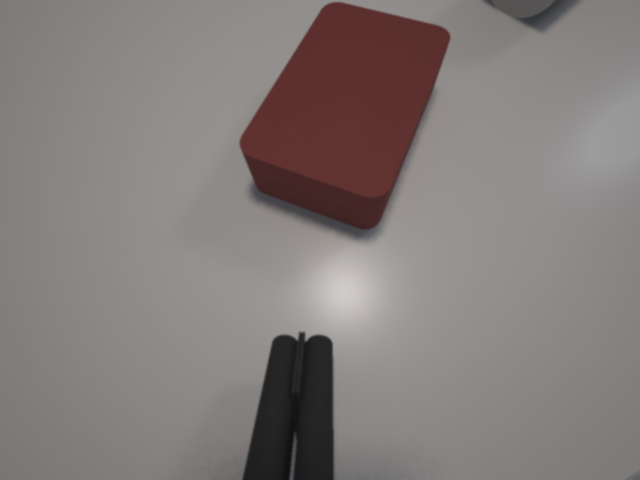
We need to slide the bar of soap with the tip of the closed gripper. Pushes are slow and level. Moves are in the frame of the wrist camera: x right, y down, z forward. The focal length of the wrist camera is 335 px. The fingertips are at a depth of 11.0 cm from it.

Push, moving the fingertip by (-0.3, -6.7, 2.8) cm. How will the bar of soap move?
It slides, and turns clockwise by about 10° (seen from above).
